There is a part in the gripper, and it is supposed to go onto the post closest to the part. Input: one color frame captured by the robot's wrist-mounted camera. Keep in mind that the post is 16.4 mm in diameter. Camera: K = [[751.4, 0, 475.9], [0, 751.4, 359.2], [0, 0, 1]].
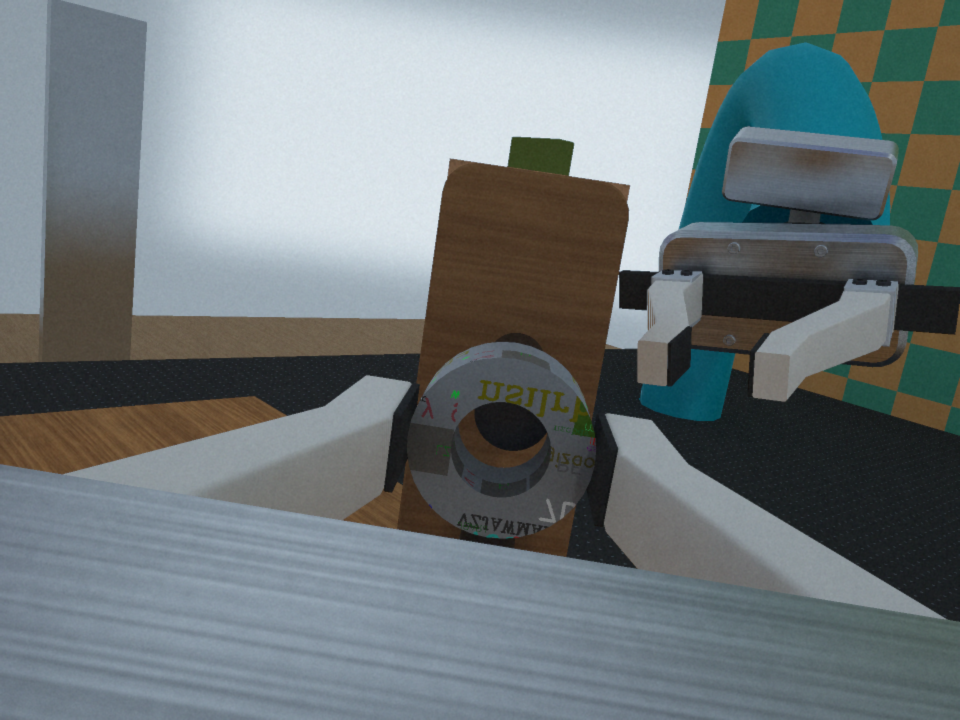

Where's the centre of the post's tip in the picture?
(513, 413)
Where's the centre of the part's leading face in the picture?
(503, 425)
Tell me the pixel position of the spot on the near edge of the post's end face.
(515, 376)
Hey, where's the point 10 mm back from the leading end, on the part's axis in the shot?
(501, 439)
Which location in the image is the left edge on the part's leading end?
(419, 418)
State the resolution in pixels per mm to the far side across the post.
4.6
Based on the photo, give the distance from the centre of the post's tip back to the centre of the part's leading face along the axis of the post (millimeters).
2.0
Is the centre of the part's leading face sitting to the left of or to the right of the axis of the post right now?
Left
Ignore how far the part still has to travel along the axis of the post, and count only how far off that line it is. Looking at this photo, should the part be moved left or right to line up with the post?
It should be moved right.
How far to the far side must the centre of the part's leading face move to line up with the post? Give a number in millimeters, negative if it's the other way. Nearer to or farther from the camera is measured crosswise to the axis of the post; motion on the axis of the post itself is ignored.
-2.0
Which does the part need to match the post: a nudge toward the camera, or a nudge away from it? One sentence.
It needs a nudge toward the camera.
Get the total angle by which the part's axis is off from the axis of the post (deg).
0
